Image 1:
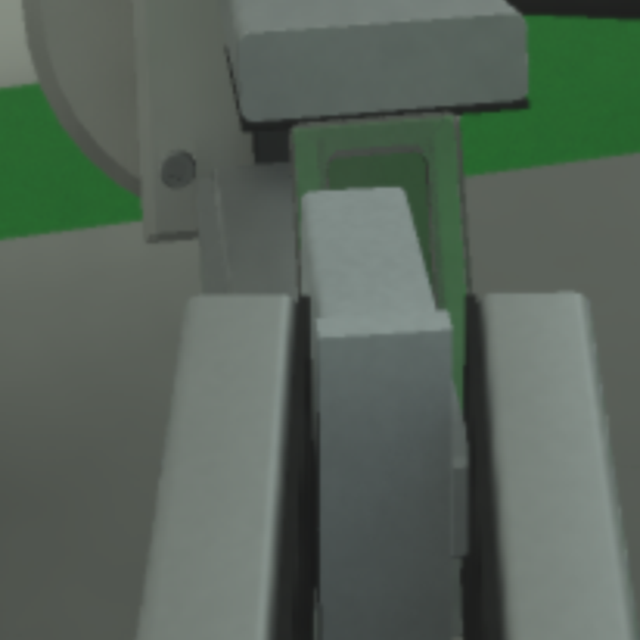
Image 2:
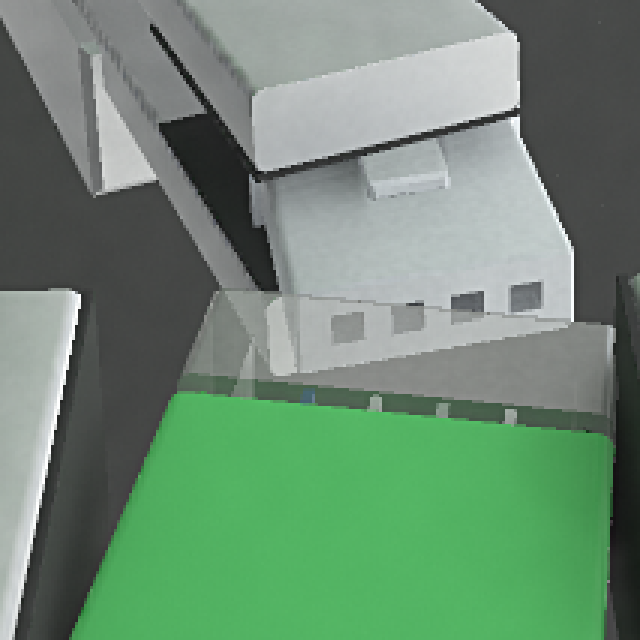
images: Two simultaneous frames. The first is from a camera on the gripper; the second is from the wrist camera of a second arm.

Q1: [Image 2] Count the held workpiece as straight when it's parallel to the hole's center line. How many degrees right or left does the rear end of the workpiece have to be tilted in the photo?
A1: 21° right.
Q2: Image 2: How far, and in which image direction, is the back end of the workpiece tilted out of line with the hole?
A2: 21° to the left
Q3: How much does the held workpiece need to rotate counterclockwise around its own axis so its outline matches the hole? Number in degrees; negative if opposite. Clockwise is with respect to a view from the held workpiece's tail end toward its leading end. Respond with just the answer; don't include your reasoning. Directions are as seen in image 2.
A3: +3
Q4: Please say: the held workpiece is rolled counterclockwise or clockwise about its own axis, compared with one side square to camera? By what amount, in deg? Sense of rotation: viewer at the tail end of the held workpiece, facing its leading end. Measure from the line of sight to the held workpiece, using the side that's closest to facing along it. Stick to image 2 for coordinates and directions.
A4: Counterclockwise, 14°
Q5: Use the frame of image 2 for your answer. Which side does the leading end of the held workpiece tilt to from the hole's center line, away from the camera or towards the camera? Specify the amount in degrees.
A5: Away, 1°
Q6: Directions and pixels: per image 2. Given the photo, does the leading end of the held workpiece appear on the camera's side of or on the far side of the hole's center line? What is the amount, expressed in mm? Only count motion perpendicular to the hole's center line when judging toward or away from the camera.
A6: Far side, 2 mm
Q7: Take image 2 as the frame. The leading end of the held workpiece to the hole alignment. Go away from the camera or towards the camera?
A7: Towards
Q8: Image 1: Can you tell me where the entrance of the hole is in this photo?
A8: (386, 305)
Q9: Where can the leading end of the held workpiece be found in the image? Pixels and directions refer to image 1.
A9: (353, 332)
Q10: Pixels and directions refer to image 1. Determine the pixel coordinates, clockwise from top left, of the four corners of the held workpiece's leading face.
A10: (300, 190), (405, 184), (405, 471), (302, 478)
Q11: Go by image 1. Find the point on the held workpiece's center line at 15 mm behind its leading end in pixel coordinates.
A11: (377, 469)
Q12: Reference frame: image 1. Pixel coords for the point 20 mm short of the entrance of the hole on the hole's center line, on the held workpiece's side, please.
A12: (391, 355)
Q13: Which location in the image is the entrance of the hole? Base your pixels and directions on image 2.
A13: (413, 388)
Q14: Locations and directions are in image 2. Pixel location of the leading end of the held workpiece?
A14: (437, 312)
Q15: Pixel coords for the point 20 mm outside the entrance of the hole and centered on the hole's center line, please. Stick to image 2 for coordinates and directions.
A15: (451, 215)
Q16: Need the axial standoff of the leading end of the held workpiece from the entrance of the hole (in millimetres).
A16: 11 mm
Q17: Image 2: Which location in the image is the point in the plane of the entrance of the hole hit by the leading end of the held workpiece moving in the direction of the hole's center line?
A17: (414, 420)
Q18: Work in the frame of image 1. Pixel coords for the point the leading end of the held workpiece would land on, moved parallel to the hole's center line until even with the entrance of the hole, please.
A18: (353, 305)
